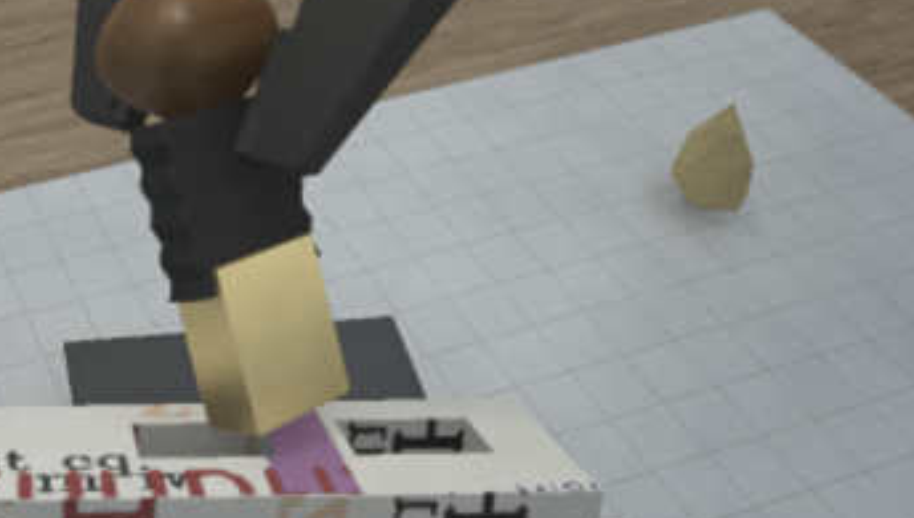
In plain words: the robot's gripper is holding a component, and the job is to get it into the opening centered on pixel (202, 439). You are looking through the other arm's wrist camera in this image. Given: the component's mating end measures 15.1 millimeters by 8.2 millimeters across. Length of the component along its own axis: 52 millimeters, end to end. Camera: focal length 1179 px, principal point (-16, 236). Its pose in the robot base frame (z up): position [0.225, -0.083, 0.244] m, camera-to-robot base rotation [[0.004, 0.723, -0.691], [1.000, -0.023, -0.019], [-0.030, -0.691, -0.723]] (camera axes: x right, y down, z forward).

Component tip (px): (280, 411)
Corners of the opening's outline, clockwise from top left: (131, 423), (261, 421), (277, 456), (139, 458)
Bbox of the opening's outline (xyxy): [131, 421, 277, 458]
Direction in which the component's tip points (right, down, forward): [0.26, 0.96, 0.08]
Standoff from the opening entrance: 3 mm
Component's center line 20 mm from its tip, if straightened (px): (288, 249)
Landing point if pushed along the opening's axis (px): (279, 435)
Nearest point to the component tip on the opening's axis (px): (202, 415)

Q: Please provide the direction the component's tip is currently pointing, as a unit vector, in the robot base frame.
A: [0.64, 0.24, -0.73]

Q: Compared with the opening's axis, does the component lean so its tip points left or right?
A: Right

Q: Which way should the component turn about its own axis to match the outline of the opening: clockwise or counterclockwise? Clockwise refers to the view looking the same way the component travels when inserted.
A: Clockwise

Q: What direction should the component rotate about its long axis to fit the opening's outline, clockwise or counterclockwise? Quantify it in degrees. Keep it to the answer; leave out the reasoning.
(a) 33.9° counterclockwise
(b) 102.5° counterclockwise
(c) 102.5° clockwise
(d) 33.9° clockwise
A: d

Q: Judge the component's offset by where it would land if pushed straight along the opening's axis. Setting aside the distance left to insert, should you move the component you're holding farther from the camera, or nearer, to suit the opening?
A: Nearer

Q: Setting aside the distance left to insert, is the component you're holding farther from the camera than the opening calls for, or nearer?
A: Farther

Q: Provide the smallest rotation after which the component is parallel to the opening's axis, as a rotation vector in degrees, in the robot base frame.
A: [-12, 12, -7]

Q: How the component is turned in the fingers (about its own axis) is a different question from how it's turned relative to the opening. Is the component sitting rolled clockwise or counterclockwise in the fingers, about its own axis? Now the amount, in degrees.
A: Clockwise, 11.5°

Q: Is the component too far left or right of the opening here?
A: right

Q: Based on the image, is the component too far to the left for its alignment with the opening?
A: No

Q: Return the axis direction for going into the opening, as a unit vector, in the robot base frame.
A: [0.48, 0.00, -0.87]

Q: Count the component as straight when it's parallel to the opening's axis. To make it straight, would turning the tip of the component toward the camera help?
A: No

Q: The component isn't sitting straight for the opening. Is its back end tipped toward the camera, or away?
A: Away
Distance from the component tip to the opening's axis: 9 mm
